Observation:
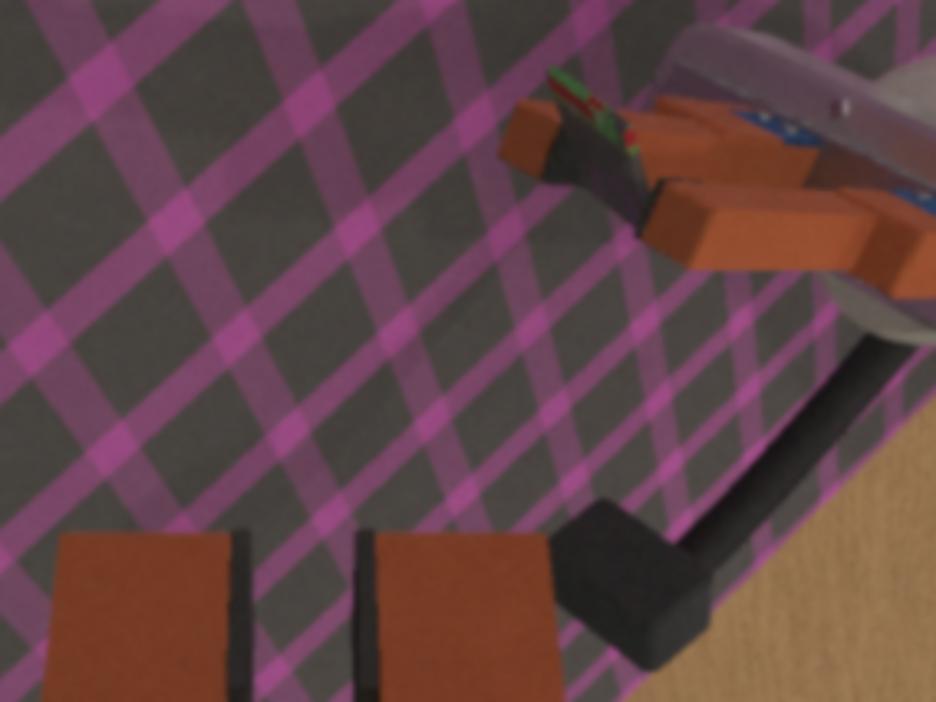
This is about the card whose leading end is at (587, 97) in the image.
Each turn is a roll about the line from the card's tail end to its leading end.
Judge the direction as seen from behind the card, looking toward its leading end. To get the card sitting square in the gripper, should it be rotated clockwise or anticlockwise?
Clockwise
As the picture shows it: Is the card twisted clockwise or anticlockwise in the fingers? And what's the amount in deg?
Clockwise, 8.7°
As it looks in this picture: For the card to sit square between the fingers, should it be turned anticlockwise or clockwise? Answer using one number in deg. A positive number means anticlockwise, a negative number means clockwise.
8.7
